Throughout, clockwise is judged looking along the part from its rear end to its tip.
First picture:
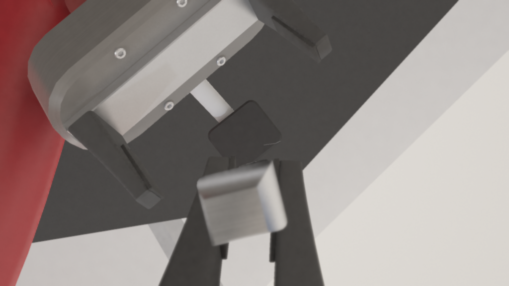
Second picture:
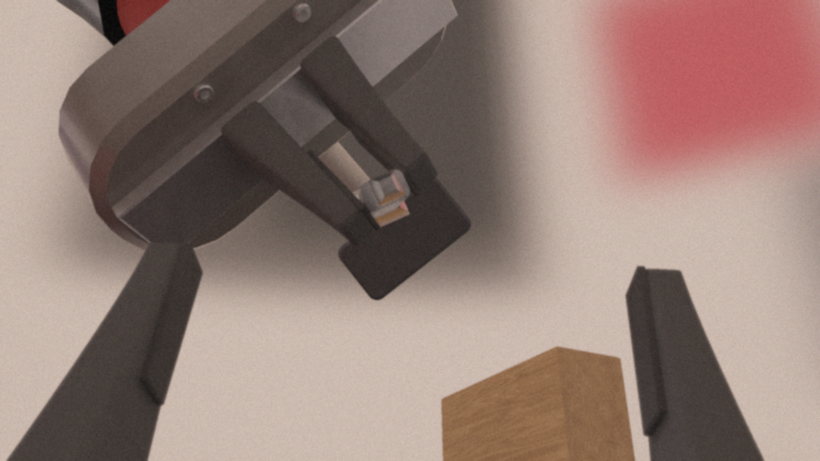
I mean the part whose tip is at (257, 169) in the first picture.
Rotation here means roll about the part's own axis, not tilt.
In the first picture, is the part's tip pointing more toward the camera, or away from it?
away

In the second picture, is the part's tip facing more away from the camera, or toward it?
toward

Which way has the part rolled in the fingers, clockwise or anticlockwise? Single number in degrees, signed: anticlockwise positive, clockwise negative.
17

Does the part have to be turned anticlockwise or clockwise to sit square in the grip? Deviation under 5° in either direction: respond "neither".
clockwise
